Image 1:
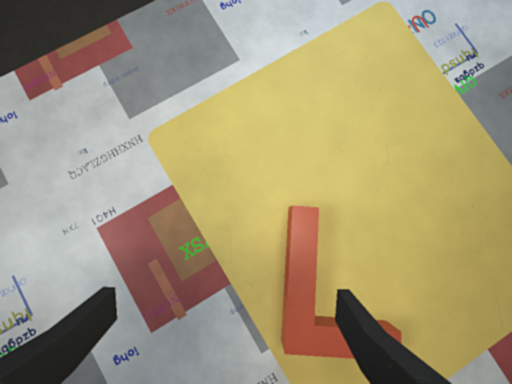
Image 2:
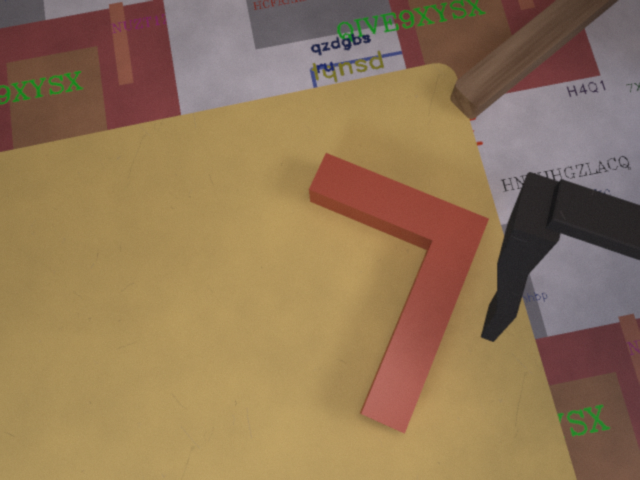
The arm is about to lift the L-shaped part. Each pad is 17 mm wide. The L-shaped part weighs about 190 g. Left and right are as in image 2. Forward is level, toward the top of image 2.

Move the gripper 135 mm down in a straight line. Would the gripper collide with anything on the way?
No.
